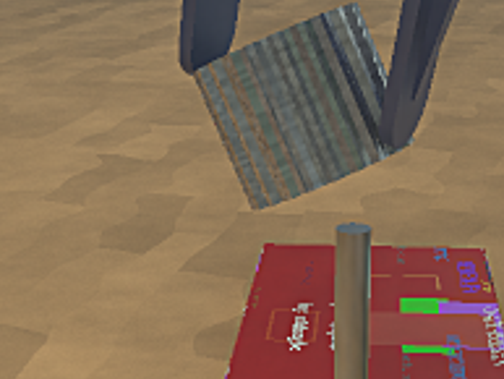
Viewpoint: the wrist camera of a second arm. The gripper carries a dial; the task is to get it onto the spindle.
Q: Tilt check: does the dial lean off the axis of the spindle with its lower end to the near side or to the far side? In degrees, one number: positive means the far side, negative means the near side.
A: -11

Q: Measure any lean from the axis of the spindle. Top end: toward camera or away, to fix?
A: toward

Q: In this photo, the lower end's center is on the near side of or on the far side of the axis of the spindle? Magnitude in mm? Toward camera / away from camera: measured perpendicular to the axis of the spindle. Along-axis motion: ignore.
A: Near side, 1 mm

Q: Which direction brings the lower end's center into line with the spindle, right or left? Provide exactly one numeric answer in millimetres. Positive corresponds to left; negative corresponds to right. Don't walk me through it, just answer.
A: -3

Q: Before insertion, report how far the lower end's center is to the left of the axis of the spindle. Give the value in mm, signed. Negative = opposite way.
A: 3

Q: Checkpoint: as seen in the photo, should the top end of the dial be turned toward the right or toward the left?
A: right

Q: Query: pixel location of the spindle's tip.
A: [353, 228]

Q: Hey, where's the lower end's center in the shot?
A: [333, 175]

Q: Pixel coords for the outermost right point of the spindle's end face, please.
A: [371, 228]

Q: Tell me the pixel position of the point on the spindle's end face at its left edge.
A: [335, 227]

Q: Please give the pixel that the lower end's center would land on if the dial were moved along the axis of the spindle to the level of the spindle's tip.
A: [332, 229]
